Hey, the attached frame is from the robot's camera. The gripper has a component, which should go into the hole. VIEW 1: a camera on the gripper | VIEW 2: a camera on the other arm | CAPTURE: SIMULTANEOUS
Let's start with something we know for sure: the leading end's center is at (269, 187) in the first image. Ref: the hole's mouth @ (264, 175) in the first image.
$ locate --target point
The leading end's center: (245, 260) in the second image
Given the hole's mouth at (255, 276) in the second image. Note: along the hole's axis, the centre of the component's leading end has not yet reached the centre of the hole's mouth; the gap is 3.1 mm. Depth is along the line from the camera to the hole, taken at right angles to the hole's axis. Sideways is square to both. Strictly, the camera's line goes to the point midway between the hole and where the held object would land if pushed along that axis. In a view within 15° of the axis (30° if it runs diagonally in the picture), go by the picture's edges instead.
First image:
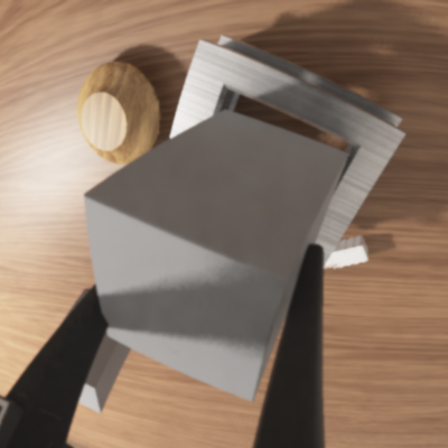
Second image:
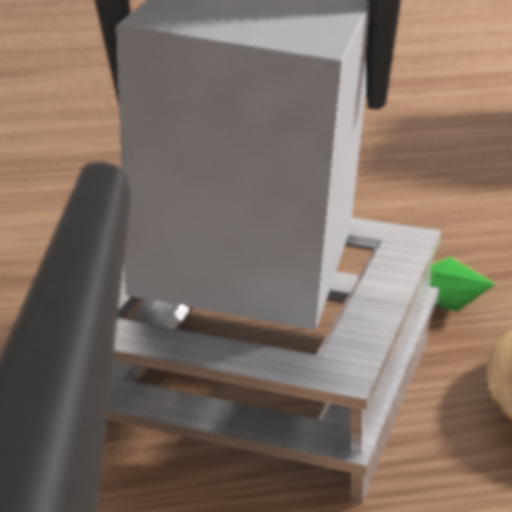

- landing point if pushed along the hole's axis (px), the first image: (271, 183)
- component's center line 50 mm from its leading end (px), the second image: (253, 96)
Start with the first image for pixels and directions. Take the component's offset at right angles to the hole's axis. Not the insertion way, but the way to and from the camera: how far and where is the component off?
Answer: 1.9 mm too far from the camera
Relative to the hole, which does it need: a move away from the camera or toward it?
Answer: toward
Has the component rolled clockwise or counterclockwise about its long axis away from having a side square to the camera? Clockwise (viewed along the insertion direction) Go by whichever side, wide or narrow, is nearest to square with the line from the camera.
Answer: counterclockwise
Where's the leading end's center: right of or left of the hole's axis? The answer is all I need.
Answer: right
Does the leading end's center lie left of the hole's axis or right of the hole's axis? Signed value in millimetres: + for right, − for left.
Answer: 4.1
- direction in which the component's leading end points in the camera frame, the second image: [-0.10, 0.85, 0.52]
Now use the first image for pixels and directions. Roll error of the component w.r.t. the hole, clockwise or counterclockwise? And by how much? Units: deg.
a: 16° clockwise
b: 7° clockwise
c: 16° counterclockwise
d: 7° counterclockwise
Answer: d
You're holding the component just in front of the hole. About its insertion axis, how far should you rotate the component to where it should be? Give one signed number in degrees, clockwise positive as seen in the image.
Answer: +7°
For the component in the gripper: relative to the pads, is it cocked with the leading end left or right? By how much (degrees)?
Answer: right, 4°
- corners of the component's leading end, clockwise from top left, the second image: (186, 200), (350, 229), (315, 331), (125, 296)
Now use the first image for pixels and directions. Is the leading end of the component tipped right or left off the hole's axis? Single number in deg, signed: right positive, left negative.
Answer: 6
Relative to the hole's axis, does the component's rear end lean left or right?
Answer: left
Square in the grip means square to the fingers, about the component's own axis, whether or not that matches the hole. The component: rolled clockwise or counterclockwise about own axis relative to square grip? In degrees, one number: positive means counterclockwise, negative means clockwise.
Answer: -23
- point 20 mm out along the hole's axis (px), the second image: (251, 213)
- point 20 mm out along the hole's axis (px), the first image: (249, 199)
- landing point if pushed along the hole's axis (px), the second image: (246, 269)
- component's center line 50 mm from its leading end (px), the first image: (211, 259)
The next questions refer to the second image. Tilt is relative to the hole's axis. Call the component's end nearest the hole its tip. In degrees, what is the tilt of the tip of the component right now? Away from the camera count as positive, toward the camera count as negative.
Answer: +3°
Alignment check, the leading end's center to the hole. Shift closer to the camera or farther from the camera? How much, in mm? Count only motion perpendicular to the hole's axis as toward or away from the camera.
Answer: closer, 3.7 mm
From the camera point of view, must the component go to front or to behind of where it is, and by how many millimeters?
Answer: To front, 3.7 mm
